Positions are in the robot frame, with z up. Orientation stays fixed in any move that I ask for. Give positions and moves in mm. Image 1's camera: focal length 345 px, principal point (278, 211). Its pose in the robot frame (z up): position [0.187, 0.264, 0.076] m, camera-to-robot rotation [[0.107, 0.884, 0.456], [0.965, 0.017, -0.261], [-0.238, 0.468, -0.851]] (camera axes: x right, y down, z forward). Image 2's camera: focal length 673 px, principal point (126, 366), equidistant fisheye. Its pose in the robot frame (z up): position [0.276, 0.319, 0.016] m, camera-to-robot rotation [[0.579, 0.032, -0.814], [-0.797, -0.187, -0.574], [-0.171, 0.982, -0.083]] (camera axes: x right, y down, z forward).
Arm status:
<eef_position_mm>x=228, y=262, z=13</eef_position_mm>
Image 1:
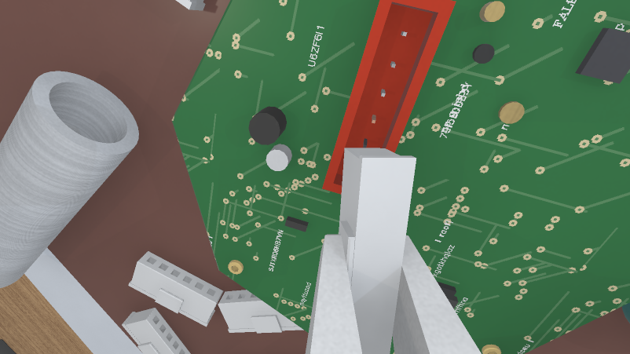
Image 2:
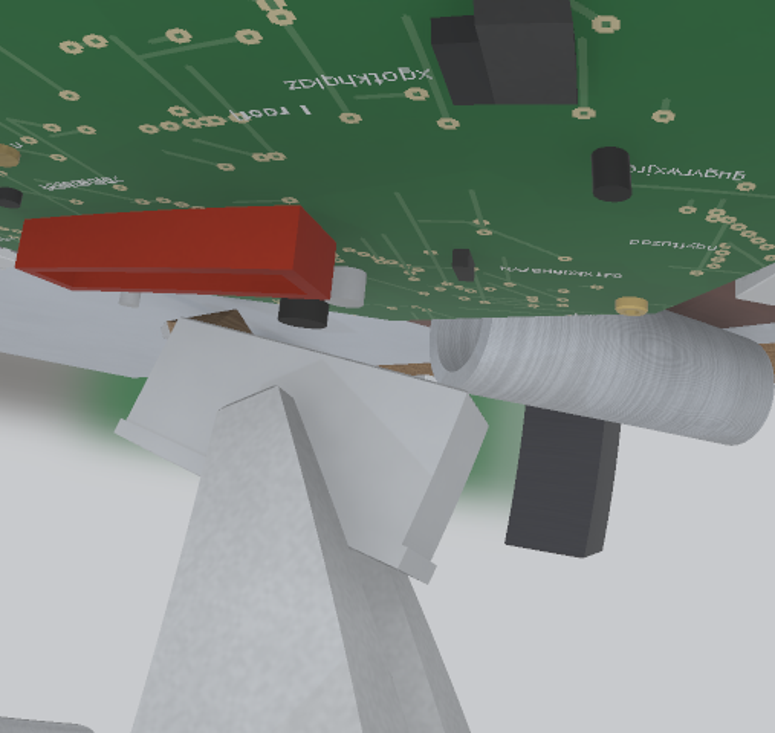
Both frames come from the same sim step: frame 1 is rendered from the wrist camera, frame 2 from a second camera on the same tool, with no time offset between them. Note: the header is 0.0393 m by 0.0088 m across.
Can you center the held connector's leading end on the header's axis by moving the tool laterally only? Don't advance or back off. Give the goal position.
x=202, y=266, z=13
